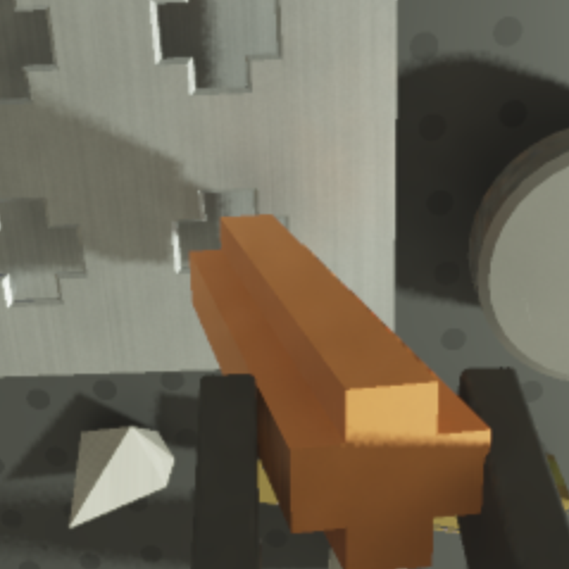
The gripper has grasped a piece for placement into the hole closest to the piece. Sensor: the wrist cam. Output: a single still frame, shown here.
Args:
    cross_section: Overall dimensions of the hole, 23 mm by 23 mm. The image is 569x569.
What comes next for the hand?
Tilt the piece's rear end 10.5° left and 10.0° away from the camera, pivoting on its leading end. Twist it 2.1° counterclockwise, as seen from its rear end. Move the piece 4.0 mm left and 2.3 mm away from the camera. Then push it straight in.
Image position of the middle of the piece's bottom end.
(247, 273)
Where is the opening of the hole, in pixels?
(231, 245)
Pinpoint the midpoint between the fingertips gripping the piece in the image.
(354, 423)
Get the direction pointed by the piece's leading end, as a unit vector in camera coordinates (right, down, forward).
[-0.17, -0.34, 0.93]
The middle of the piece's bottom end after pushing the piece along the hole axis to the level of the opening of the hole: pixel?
(251, 237)
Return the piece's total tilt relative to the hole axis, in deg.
14.4°
